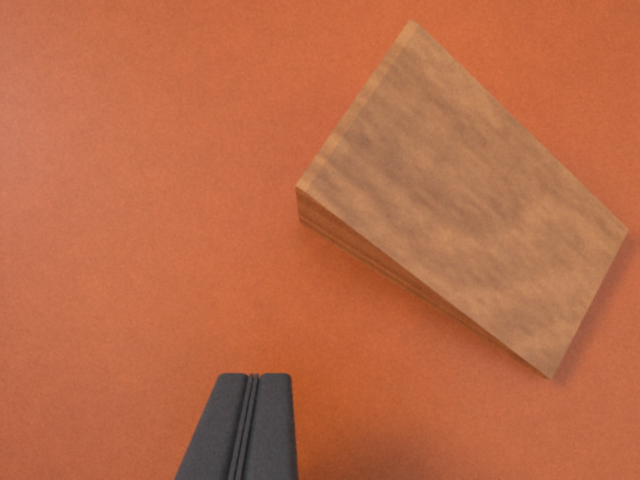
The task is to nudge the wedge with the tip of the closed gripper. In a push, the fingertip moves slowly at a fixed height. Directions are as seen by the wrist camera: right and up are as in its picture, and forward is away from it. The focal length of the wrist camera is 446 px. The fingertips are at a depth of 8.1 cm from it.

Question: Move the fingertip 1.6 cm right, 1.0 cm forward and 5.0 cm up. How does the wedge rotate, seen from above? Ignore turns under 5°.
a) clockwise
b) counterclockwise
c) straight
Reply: a
